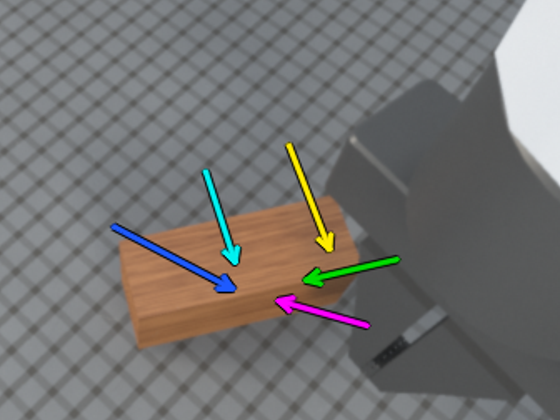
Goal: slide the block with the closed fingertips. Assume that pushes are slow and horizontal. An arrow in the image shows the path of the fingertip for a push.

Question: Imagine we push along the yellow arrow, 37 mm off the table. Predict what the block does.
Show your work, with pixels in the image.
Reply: The push goes from (288, 145) to (329, 249).
In the image, it goes mostly down.
The center of mass is at (233, 274). Projected to the push's height, it's at (238, 261).
The push's line passes right of the center of mass.
Pushing down, right of the center of mass, turns it clockwise.
Answer: It slides, and turns clockwise by about 30° (seen from above).
